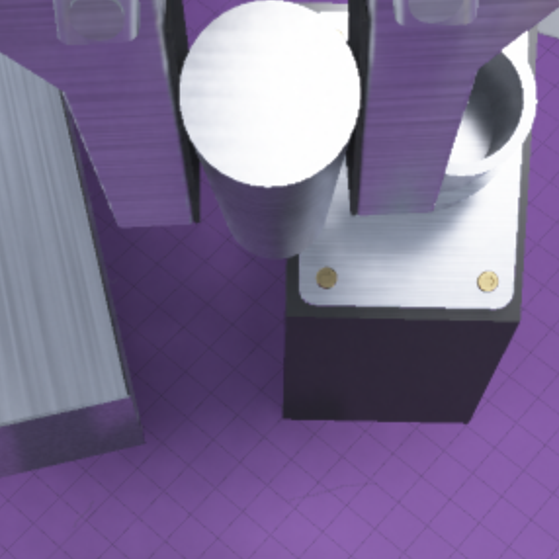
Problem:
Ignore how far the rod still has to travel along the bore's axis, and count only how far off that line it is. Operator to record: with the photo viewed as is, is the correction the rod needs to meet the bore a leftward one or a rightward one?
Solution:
Rightward
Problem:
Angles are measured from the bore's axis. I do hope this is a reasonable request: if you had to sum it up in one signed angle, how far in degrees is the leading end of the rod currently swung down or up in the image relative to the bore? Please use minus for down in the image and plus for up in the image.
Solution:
-2.9°
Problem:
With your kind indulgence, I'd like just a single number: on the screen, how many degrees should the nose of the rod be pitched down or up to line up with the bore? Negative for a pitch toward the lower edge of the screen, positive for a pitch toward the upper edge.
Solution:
+2.9°
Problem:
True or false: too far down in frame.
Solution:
True
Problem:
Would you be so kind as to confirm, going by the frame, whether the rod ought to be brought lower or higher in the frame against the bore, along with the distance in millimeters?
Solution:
Higher, 16.1 mm
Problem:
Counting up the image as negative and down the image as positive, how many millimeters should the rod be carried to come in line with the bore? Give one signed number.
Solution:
-16.1 mm
